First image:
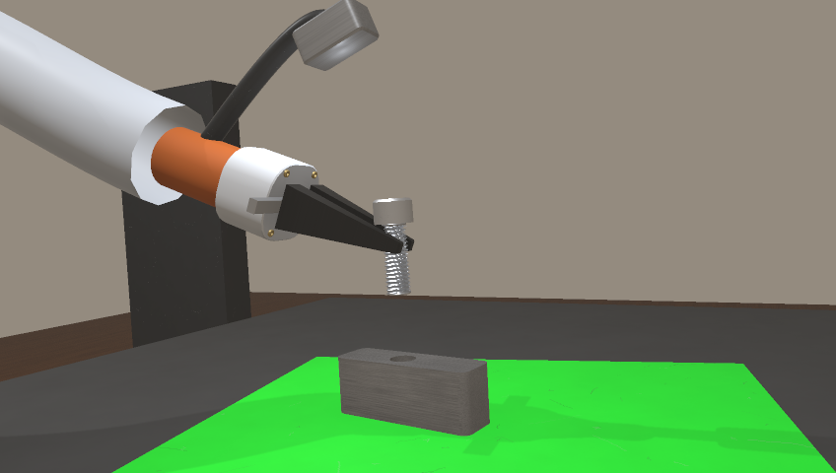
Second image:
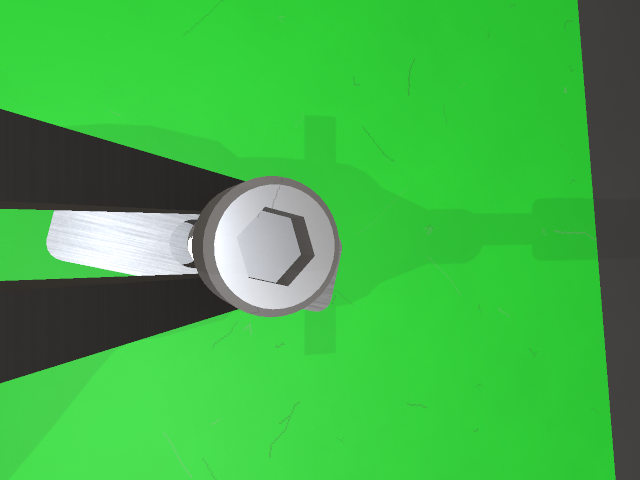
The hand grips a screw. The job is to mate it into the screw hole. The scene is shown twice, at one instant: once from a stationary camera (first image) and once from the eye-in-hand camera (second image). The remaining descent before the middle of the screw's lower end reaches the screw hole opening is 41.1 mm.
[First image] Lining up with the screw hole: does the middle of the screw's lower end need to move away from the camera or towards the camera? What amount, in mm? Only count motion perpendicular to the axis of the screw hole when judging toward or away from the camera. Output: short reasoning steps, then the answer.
Tip at (398, 293), screw hole at (402, 358)
Gap along the axis ≈ 41.1 mm
Pushed straight in, it lands at (402, 358)
Its miss has a component of 0.3 px away from the camera
Scale that way ≈ 0.37 px/mm
Offset = 0.3 / 0.37 = 0.8 mm
Answer: Towards, 0.8 mm
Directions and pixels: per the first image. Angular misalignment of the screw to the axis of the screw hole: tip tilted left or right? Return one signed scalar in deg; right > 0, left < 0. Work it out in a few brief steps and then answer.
Tip at (398, 293)
50 mm back along its center line: (393, 214)
If it were straight, that would be at (394, 214)
The difference has a component of 1.5 px left
At about 1.6 px/mm, that's 1.5 / 1.6 = 0.9 mm
Its back end leans asin(0.9 / 50) = 1° that way, so its tip points right
Answer: +1
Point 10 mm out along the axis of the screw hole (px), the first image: (402, 342)
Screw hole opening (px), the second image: (194, 243)
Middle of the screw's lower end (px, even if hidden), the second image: (216, 242)
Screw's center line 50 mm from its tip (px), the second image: (262, 245)
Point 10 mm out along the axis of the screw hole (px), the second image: (199, 243)
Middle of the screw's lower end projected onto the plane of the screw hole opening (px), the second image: (192, 241)
